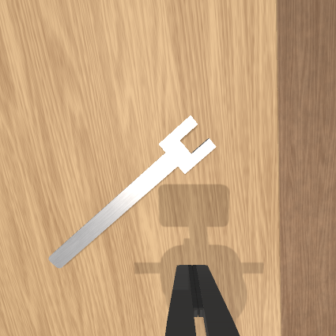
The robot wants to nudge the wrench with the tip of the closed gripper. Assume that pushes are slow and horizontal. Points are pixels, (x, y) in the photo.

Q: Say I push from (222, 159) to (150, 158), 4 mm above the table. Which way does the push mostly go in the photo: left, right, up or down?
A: left

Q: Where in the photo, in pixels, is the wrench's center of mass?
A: (131, 194)

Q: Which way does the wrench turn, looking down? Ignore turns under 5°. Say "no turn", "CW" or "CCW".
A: CCW
